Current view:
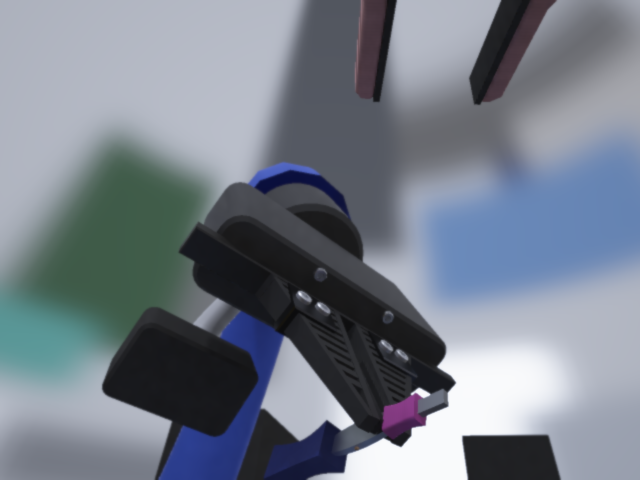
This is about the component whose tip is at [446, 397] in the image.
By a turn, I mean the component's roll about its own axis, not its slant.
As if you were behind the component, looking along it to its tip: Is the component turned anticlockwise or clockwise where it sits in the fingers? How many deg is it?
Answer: 11 degrees anticlockwise
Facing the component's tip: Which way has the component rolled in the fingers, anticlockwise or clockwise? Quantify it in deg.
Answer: 11 degrees clockwise
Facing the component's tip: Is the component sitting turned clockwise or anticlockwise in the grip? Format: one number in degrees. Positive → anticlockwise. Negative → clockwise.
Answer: -11
